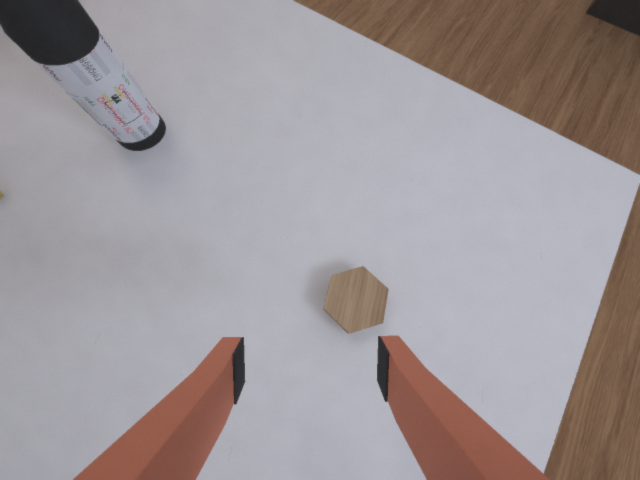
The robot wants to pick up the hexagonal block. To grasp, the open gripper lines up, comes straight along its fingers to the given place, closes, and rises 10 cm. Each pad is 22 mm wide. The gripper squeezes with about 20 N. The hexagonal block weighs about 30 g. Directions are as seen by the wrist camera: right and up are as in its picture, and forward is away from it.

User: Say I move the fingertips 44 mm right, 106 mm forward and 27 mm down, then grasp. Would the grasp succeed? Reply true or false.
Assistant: false

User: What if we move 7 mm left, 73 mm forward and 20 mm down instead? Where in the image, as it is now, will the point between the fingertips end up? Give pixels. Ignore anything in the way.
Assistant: [305, 341]

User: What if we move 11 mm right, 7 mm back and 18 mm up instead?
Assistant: [336, 325]

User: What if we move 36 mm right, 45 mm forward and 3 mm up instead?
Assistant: [370, 322]

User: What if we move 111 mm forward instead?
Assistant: [315, 303]
